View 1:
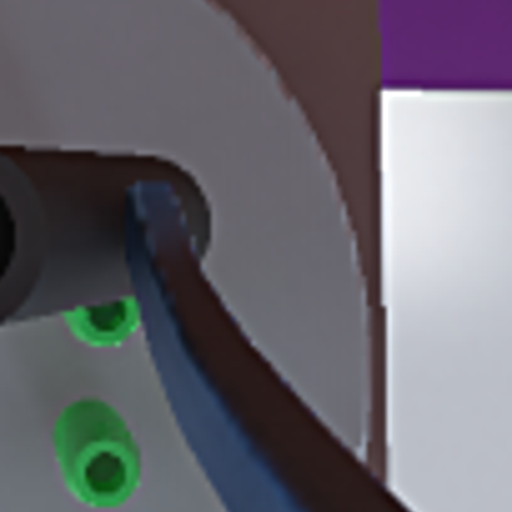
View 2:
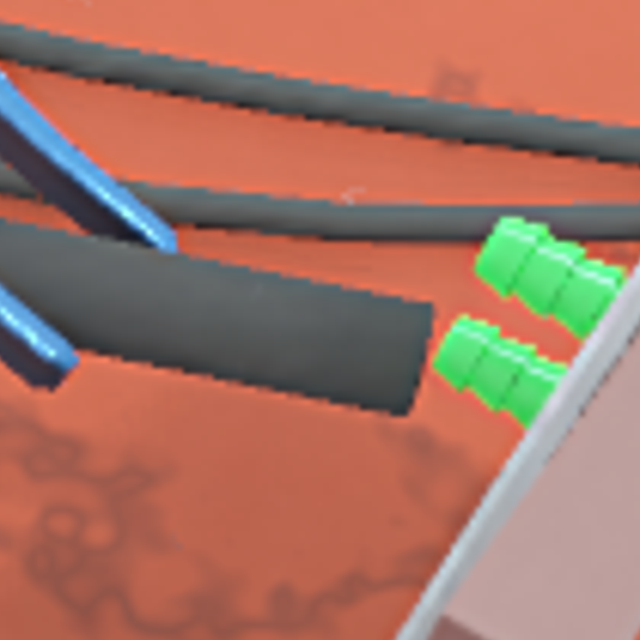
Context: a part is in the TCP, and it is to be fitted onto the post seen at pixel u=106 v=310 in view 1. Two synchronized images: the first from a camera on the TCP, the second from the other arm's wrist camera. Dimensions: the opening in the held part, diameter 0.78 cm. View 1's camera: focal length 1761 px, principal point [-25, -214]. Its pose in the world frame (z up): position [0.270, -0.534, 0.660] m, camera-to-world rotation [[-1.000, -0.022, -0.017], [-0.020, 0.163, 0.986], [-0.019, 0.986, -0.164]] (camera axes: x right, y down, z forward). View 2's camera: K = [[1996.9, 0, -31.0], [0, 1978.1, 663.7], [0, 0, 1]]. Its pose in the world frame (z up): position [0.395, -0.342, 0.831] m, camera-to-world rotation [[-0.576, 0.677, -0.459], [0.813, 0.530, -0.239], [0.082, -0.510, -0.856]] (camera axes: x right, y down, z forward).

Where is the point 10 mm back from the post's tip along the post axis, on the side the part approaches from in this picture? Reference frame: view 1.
[117, 325]

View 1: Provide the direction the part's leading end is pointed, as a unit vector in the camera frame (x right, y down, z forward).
[0.35, 0.21, 0.91]

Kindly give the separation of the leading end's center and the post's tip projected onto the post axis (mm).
2.3 mm

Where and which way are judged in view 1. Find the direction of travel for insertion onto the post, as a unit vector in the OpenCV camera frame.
[-0.02, 0.16, 0.99]

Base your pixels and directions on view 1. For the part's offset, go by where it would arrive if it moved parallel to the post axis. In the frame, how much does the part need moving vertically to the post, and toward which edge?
7.9 mm, toward the bottom edge

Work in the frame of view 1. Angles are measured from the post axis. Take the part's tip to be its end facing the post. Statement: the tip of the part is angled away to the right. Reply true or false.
true

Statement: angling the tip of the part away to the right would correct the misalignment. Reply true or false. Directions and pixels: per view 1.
false

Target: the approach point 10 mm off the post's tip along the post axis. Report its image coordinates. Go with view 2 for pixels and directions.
[361, 294]

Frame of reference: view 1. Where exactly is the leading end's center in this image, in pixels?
[146, 223]

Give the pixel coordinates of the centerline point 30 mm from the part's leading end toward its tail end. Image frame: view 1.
[42, 230]

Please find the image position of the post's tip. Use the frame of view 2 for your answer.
[447, 342]

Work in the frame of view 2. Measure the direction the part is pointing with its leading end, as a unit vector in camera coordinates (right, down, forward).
[0.97, 0.22, -0.09]

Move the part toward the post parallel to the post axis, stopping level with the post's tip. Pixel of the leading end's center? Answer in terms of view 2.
[440, 372]

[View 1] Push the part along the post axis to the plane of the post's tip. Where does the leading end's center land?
[143, 221]

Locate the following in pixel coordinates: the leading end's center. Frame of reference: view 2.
[420, 361]

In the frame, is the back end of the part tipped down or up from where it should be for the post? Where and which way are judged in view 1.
up

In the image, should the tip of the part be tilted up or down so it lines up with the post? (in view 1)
up

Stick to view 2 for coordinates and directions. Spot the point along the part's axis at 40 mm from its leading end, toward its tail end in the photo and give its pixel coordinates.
[47, 286]

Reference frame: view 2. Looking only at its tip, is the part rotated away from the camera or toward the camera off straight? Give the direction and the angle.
Away from the camera, 13°
